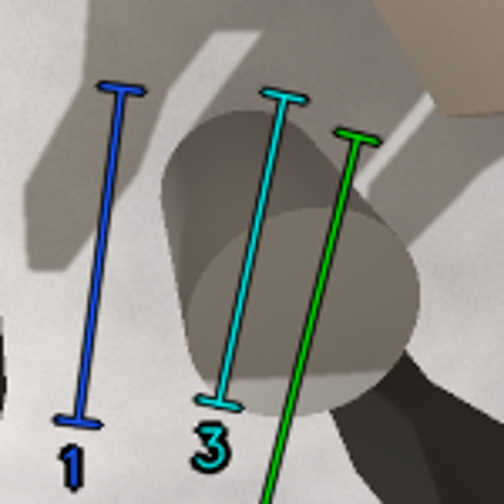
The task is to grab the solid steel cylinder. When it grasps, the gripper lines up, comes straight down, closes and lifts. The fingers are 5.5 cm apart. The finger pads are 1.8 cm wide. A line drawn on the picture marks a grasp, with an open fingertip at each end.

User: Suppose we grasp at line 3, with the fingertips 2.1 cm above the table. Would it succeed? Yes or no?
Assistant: Yes
